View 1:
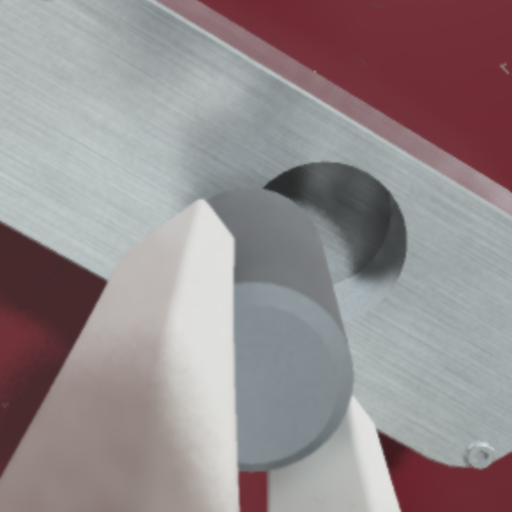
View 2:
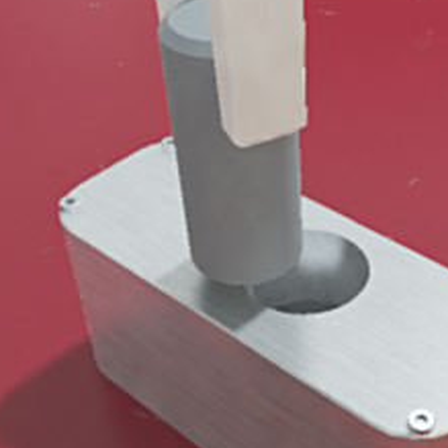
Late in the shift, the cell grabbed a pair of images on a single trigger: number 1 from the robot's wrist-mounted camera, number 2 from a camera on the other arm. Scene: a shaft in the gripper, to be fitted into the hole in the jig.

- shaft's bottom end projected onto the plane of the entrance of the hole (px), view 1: (248, 251)
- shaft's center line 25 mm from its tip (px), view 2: (237, 154)
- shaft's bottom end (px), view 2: (247, 253)
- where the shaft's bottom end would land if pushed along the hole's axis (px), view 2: (248, 267)
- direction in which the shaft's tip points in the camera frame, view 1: [-0.01, -0.33, 0.94]
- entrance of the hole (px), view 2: (305, 270)
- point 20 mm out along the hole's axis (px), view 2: (301, 193)
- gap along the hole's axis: 3.8 mm

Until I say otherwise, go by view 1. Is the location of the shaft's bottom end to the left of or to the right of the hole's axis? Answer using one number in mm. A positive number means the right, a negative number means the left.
-12.0

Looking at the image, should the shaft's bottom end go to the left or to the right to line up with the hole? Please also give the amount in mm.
right, 12.0 mm
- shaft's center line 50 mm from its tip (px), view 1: (252, 372)
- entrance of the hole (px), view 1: (323, 245)
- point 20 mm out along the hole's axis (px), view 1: (332, 280)
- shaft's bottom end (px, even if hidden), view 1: (248, 258)

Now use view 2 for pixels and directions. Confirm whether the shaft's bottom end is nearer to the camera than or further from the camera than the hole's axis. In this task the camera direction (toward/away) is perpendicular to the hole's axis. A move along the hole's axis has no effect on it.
further
